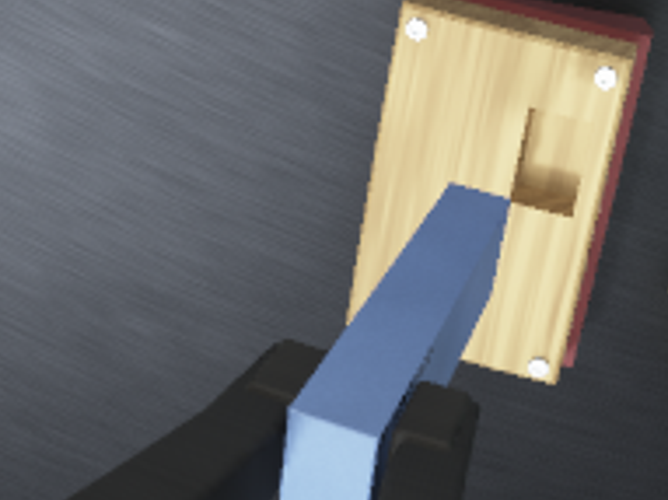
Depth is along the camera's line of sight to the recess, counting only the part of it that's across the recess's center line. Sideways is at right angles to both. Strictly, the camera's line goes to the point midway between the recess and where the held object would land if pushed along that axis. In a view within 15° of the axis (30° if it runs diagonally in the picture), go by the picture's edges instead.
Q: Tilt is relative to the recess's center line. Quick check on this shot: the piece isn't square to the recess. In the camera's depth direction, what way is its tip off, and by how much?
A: Toward the camera, 2°
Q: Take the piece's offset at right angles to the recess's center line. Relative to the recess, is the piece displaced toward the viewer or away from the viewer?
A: Toward the viewer
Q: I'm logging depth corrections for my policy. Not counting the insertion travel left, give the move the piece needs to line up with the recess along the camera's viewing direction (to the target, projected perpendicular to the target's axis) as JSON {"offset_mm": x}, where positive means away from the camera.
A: {"offset_mm": 2}
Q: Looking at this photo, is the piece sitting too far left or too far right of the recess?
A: It's sitting too far left.
